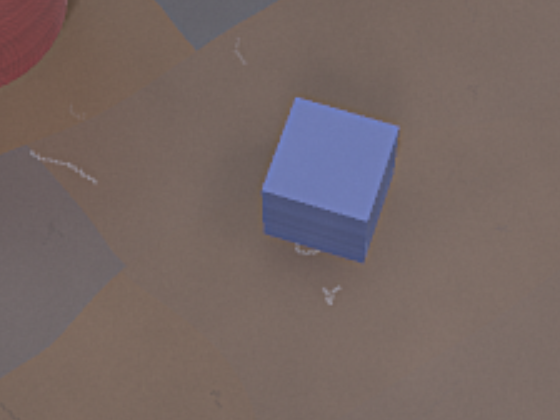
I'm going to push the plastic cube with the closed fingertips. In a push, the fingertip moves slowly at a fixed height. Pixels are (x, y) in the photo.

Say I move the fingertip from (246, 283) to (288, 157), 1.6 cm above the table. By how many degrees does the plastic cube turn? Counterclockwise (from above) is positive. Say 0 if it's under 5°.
-54
